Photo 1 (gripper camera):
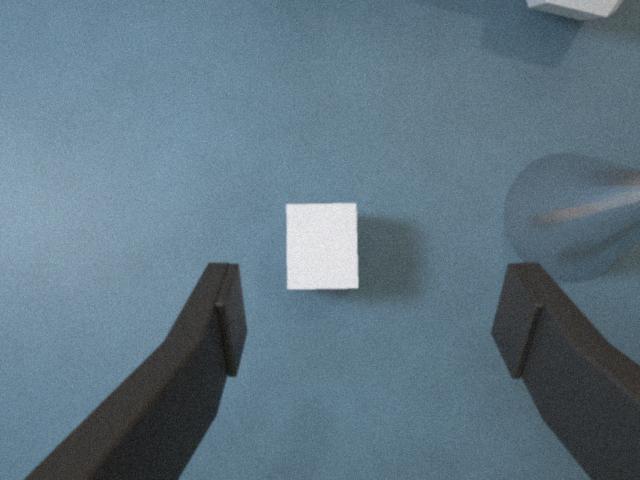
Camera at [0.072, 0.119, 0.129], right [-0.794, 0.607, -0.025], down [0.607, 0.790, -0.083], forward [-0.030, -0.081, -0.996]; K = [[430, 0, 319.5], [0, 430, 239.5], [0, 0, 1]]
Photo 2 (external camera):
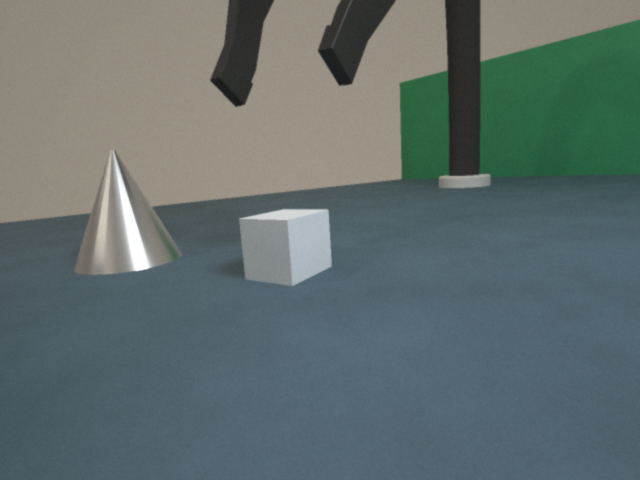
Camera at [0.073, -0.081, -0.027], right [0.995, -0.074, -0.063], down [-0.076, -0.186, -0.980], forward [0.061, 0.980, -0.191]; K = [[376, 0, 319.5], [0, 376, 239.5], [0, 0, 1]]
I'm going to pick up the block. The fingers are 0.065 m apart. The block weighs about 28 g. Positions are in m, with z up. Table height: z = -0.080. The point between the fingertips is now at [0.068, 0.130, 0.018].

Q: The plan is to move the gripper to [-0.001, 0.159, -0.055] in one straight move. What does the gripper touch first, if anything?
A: The solid steel cone
